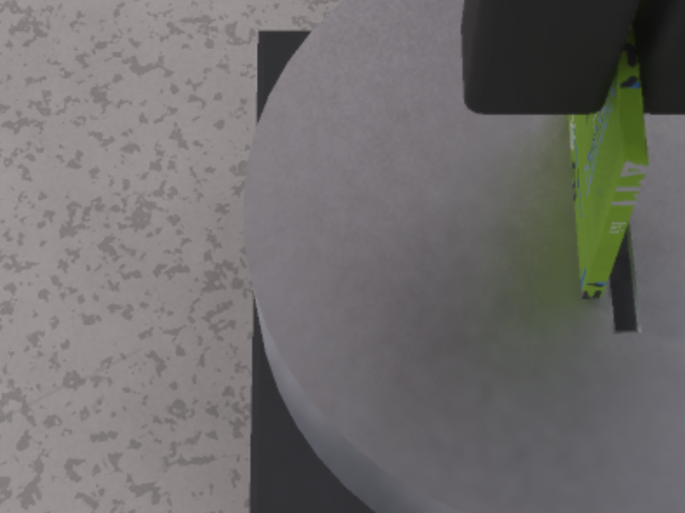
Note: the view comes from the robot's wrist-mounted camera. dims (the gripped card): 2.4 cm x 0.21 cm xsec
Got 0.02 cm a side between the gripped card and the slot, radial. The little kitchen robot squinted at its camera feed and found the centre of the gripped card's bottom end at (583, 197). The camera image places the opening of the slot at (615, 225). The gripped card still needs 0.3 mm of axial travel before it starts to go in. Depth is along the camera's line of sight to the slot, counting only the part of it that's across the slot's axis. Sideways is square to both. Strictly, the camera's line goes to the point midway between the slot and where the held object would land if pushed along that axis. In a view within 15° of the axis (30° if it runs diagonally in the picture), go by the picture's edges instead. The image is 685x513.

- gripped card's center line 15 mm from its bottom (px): (600, 133)
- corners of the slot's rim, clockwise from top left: (594, 127), (615, 127), (638, 330), (615, 330)
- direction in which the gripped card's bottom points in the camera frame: [0.03, 0.43, 0.90]
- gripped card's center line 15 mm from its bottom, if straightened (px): (605, 134)
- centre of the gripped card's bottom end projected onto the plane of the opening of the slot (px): (582, 198)
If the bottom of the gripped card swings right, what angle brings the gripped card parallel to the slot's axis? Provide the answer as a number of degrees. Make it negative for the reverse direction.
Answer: -2.0
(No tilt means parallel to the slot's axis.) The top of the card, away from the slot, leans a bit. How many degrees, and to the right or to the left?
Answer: 2.0° to the left
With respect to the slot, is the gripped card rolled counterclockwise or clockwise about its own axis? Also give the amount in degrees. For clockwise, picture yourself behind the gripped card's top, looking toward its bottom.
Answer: 1.0° clockwise
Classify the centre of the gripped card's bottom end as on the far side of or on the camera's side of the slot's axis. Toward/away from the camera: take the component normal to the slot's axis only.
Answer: far side
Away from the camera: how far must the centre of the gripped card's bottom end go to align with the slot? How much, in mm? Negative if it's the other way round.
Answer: -1.6
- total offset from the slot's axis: 4.6 mm
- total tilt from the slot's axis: 2.0°
